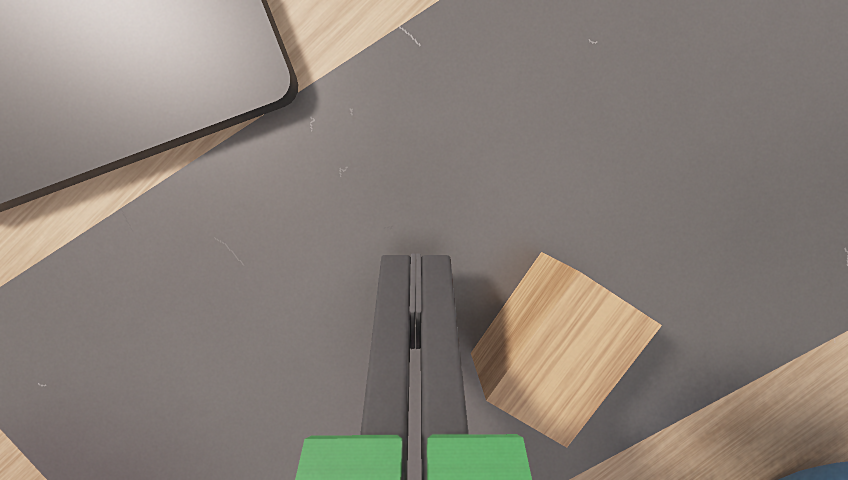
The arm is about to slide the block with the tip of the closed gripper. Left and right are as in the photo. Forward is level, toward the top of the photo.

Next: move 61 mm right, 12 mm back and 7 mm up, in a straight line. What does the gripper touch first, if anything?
The block
